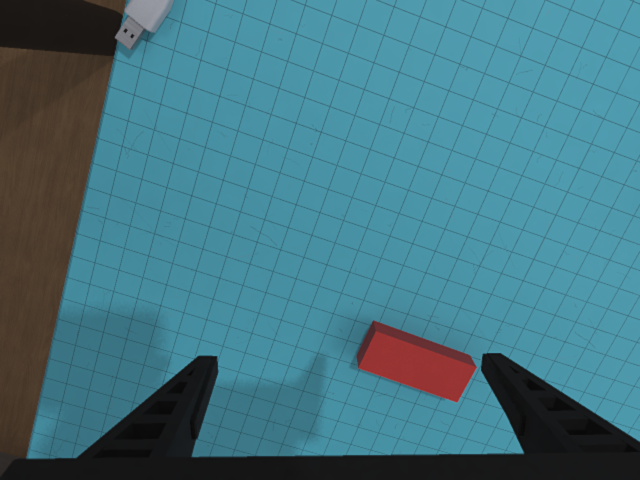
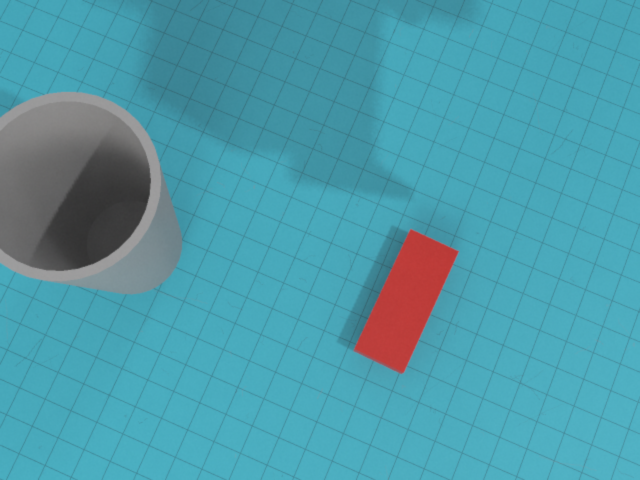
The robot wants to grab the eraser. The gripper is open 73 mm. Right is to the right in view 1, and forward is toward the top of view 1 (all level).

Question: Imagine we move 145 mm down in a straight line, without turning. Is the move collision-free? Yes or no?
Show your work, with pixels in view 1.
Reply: Path of the gripper's tip: (350, 362) to (331, 221)
Height above the table: 134 mm to -11 mm
After 135 mm, a finger hits the table at (403, 222).
Answer: No
